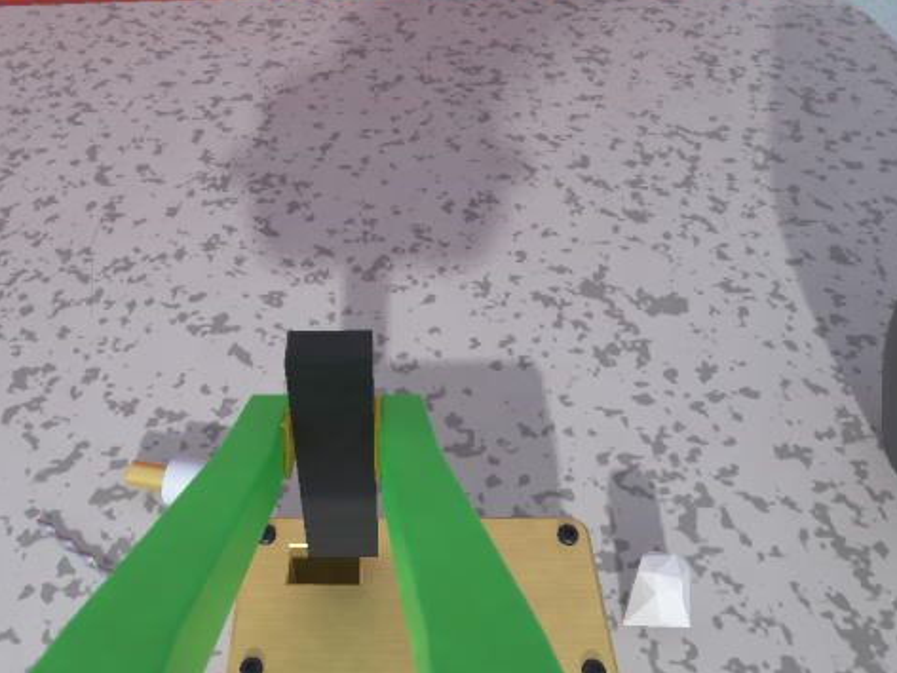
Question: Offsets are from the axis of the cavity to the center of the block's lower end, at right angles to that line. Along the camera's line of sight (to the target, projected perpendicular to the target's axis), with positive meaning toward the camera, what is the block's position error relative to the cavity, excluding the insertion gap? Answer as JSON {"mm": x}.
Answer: {"mm": -1}
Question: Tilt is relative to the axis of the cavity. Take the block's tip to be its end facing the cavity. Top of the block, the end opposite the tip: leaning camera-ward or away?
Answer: Away
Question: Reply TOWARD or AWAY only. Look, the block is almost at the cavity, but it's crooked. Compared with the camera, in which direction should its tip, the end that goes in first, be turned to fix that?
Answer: AWAY
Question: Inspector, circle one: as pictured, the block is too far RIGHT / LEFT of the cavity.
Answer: Right
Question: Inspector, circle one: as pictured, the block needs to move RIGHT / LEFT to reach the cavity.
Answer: Left
